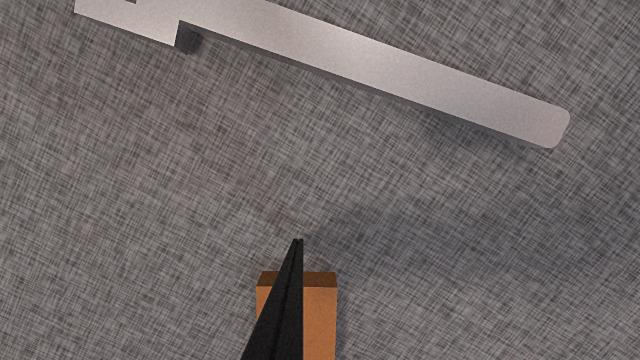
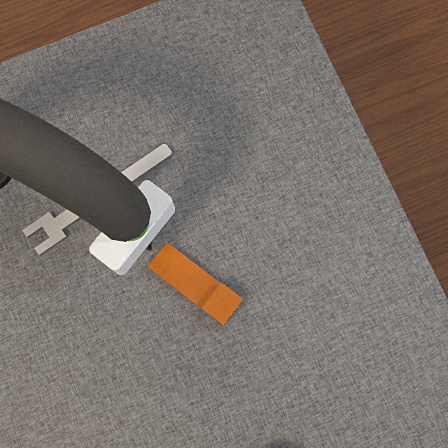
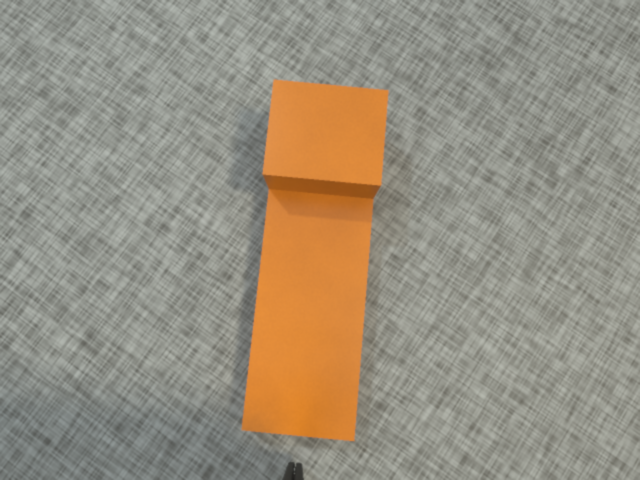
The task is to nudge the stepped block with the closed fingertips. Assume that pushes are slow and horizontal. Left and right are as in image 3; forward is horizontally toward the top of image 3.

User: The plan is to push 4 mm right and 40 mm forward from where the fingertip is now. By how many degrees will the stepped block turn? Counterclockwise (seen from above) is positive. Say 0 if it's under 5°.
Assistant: 0
